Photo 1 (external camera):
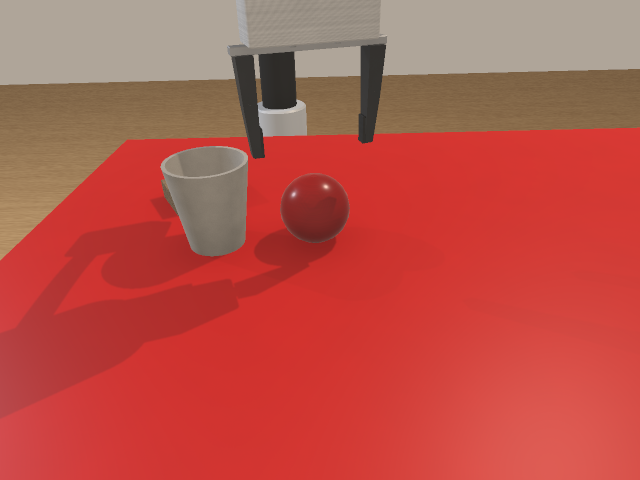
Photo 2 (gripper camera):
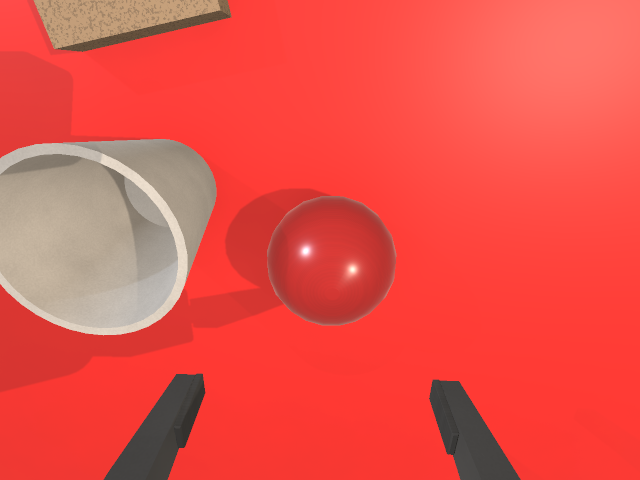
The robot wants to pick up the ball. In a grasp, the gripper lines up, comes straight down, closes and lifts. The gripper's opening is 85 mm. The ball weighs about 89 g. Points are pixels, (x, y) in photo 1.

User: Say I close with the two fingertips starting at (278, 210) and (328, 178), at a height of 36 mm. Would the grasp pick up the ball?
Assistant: No
